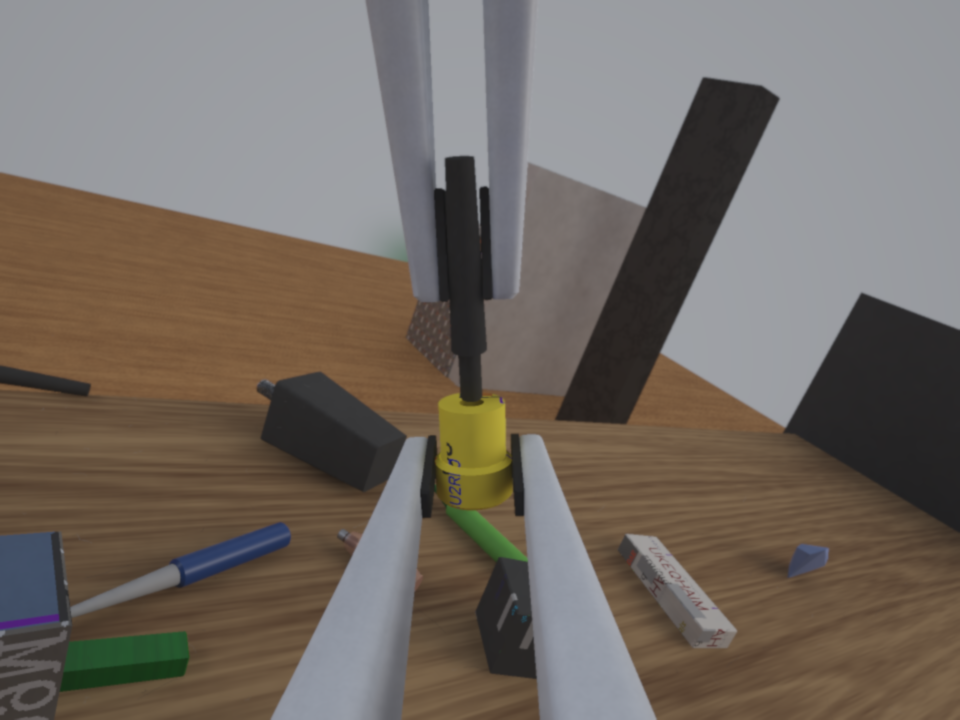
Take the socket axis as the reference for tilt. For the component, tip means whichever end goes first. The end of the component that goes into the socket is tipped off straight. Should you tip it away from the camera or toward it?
toward

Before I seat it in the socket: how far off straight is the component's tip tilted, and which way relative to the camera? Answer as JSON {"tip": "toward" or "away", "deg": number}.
{"tip": "away", "deg": 9}
